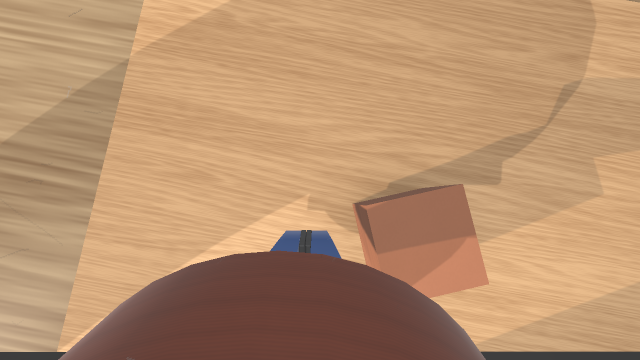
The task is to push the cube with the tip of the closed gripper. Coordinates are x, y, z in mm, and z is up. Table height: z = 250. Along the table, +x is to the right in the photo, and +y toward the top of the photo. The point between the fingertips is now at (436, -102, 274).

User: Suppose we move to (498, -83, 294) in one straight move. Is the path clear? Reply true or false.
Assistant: false

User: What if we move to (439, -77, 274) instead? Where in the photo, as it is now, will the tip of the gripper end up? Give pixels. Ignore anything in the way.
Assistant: (312, 182)
